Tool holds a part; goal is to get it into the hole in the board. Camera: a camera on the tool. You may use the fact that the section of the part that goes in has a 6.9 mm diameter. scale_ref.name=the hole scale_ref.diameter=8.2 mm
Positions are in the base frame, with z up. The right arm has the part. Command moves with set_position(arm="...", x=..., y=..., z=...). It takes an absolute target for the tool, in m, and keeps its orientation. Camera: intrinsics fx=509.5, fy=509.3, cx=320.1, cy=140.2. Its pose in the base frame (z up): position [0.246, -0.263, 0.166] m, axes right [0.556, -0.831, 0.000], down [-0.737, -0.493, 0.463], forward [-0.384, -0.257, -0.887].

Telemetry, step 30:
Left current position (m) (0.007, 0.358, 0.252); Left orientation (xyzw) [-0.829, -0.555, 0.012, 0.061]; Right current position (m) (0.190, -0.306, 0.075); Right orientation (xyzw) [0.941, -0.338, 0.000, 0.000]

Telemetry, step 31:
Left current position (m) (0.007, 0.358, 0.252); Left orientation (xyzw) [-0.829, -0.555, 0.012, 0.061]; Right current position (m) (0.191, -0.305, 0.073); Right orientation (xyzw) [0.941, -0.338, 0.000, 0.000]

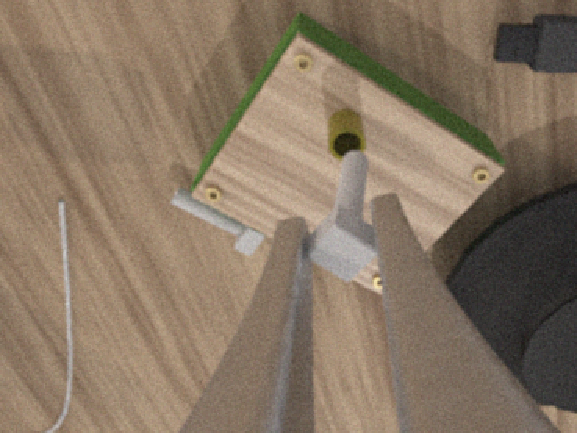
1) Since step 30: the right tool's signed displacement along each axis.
(0.001, 0.001, -0.002)

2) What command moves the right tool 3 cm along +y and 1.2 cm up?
set_position(arm="right", x=0.191, y=-0.275, z=0.085)
